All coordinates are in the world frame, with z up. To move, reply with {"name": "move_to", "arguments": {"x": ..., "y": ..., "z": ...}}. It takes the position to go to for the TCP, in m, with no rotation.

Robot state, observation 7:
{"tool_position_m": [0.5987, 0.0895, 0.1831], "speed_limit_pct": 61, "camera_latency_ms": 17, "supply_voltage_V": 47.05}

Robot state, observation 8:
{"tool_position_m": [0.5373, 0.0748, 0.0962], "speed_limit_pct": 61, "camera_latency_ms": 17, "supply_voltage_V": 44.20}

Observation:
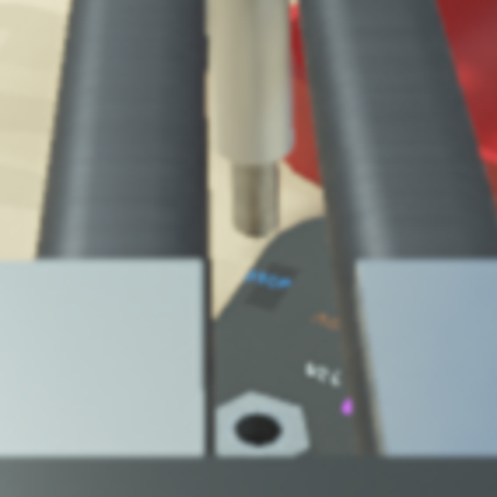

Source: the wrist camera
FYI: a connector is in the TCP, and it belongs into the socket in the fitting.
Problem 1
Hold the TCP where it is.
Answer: {"name": "move_to", "arguments": {"x": 0.5373, "y": 0.0748, "z": 0.0962}}

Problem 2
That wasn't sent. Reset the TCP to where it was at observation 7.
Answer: {"name": "move_to", "arguments": {"x": 0.5987, "y": 0.0895, "z": 0.1831}}

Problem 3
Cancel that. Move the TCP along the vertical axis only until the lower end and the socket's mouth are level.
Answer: {"name": "move_to", "arguments": {"x": 0.5373, "y": 0.0748, "z": 0.0673}}
